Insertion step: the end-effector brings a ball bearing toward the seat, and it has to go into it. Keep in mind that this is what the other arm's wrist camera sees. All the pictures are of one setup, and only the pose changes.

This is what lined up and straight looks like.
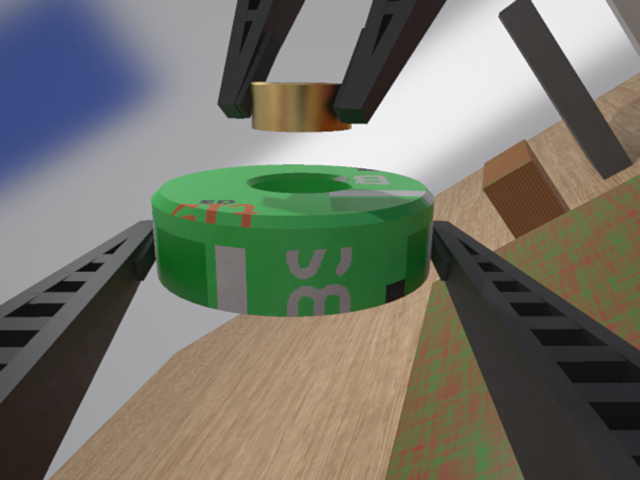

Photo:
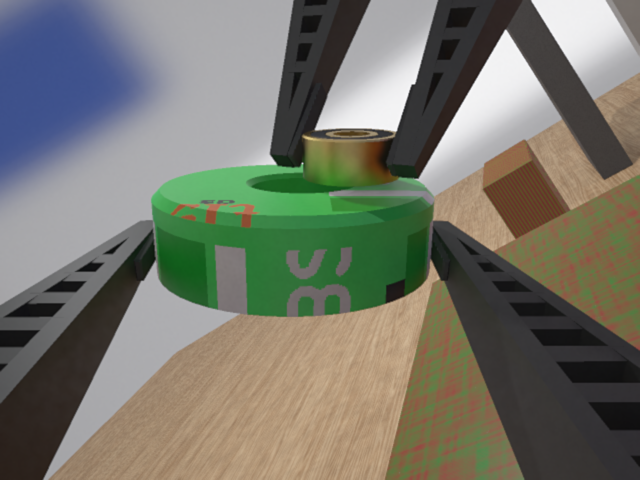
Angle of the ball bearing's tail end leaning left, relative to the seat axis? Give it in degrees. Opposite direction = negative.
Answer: 1
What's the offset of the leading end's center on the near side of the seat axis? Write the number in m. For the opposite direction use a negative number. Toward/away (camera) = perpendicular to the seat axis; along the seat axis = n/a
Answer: -0.0015
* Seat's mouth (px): [302, 182]
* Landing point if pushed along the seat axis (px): [351, 181]

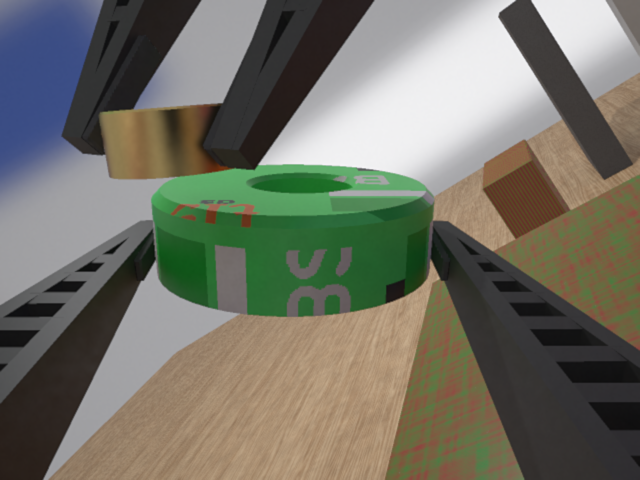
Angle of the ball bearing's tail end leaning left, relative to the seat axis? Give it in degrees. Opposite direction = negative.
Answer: 4
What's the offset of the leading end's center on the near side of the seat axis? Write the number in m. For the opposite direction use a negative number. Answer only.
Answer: 0.0288
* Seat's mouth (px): [302, 182]
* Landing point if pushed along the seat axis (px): [185, 220]

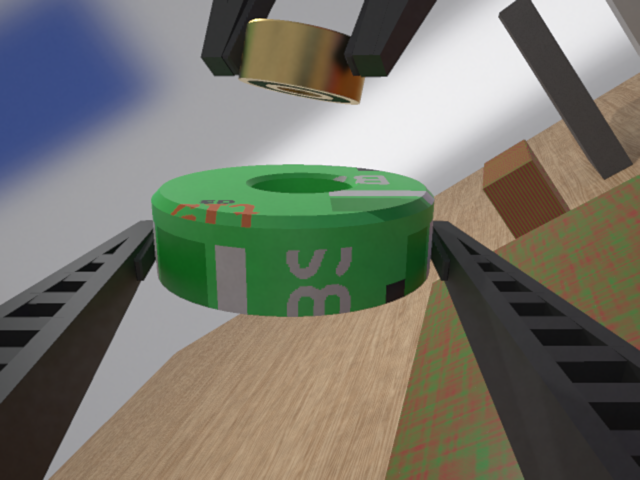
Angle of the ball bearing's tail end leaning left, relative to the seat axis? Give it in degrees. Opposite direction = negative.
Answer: -11
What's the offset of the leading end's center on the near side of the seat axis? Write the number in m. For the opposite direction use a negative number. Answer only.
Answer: 0.0184
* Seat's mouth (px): [302, 182]
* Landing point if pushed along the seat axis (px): [299, 202]

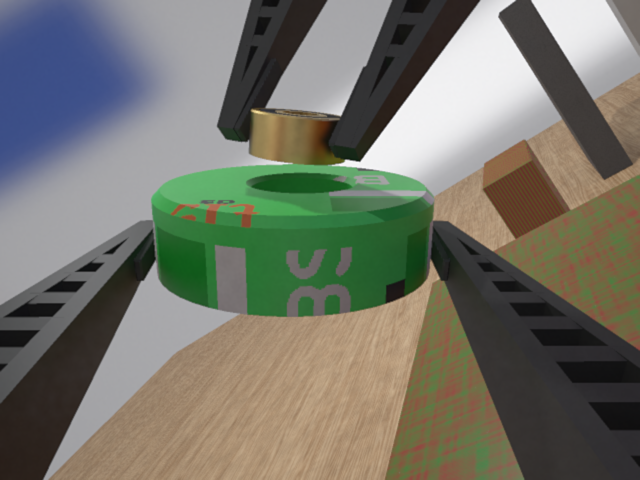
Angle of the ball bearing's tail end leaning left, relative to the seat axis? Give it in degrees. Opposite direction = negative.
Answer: -5
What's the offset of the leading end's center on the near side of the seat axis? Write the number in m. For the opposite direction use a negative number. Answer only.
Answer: -0.0016
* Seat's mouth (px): [302, 182]
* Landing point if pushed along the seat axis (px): [297, 180]

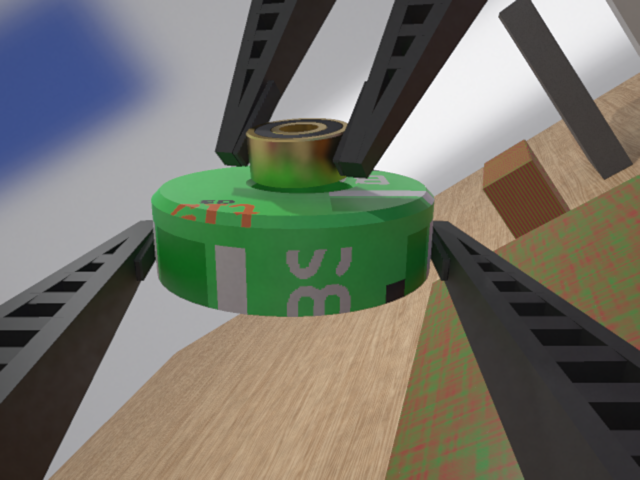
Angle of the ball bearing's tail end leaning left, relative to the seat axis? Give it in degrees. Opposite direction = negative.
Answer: 4
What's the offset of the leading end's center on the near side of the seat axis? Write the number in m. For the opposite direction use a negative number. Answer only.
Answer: 0.0045
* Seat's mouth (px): [302, 182]
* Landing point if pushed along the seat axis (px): [301, 186]

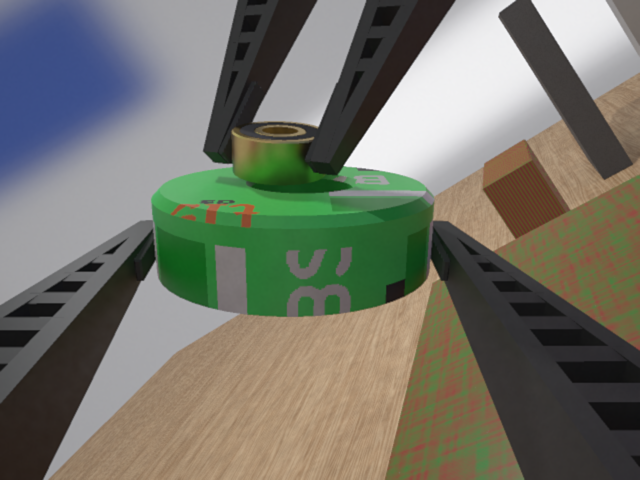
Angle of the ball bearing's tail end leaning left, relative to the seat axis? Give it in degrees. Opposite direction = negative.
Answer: -2
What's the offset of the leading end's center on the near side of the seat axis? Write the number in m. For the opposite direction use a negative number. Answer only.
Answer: -0.0054
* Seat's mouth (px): [302, 182]
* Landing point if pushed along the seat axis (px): [279, 177]

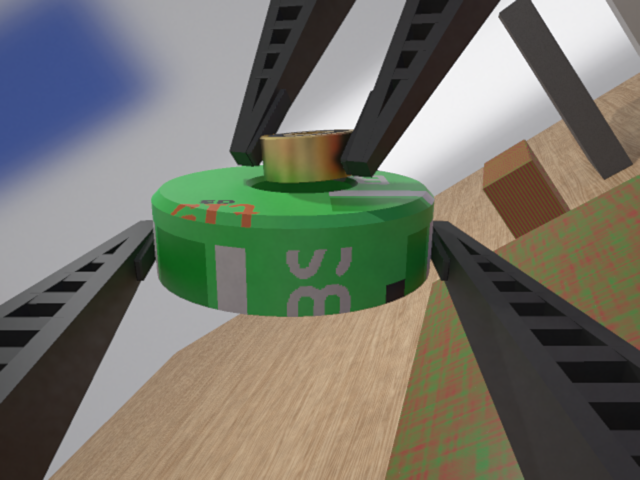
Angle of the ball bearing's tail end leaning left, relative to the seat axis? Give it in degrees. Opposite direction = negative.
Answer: 5
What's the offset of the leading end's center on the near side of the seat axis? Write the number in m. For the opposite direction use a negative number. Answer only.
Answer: -0.0026
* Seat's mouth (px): [302, 182]
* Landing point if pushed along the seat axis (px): [311, 179]
